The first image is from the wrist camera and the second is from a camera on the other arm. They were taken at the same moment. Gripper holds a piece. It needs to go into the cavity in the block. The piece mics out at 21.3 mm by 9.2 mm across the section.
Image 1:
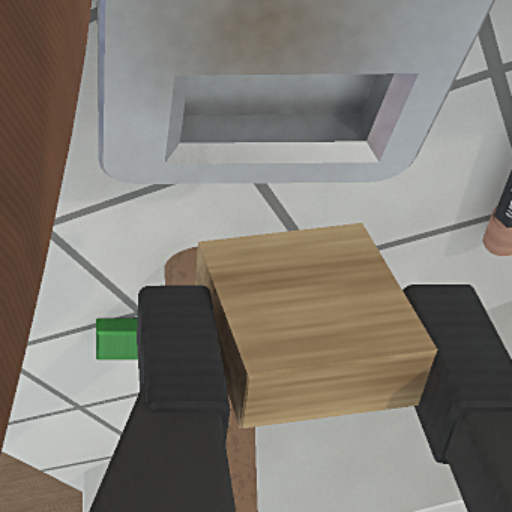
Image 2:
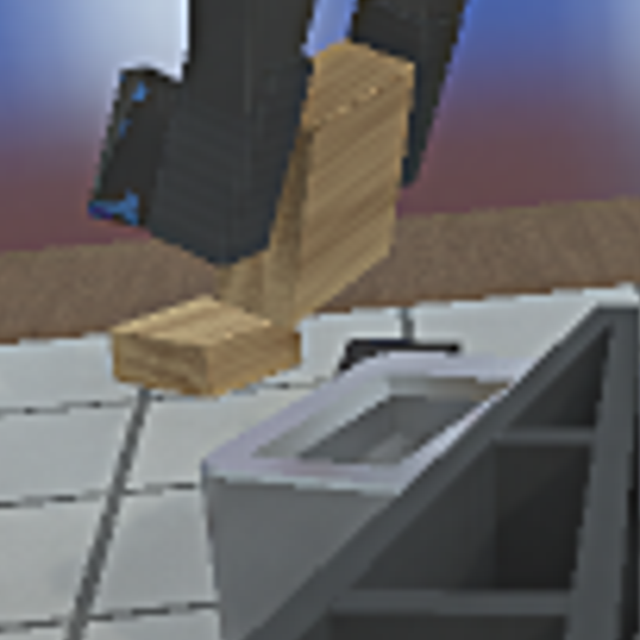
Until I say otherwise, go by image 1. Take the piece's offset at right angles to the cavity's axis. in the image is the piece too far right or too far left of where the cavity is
too far left
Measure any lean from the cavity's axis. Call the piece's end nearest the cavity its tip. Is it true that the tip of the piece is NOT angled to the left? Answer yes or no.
no
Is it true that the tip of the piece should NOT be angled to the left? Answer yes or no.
yes
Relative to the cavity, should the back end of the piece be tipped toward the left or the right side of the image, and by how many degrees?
Toward the left side, 12 degrees
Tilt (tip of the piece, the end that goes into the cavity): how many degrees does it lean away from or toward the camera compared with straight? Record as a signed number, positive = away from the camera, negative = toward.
16°
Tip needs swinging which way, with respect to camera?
Toward the camera.
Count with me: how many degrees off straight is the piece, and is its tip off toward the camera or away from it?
16 degrees, away from the camera.
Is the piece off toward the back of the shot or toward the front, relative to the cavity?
Toward the back
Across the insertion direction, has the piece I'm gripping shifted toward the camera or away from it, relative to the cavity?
It has shifted away from the camera.
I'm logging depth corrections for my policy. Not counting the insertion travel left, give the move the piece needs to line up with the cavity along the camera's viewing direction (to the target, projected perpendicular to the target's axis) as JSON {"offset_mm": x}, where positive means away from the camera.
{"offset_mm": -9}
